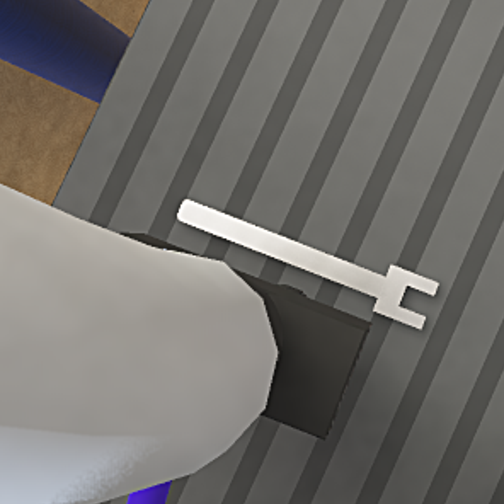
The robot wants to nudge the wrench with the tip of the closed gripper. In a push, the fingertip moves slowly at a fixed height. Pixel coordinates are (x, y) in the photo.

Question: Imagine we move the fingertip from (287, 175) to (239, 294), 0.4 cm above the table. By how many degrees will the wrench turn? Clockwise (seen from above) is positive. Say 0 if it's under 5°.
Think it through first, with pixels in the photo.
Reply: In the photo, it goes mostly down.
The center of mass is at (317, 261).
The push's line passes left of the center of mass.
Pushing down, left of the center of mass, turns it counterclockwise.
Answer: -36
